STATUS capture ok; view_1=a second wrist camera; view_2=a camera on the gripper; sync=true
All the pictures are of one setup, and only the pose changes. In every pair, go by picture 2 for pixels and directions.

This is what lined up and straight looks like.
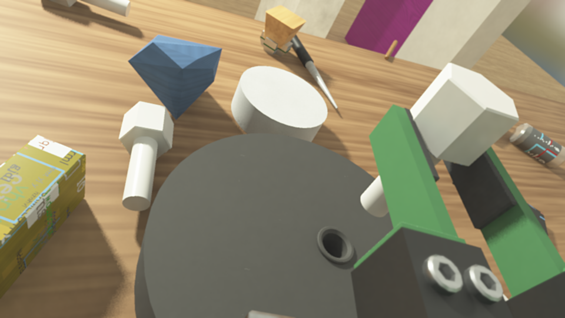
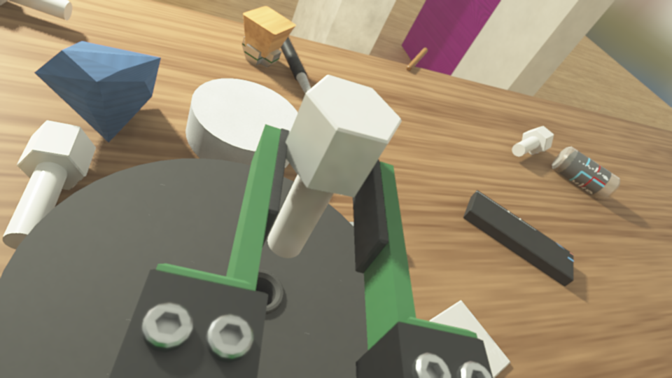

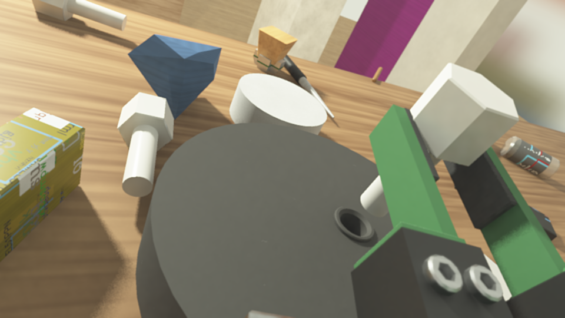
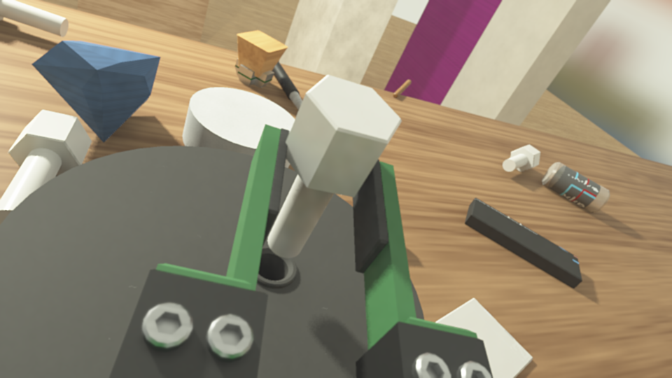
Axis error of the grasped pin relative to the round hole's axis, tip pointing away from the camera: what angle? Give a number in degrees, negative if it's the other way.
8
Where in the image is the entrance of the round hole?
(272, 264)
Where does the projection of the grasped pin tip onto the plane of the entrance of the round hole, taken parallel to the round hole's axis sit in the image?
(273, 269)
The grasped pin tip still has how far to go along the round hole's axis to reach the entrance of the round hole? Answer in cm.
1.14 cm
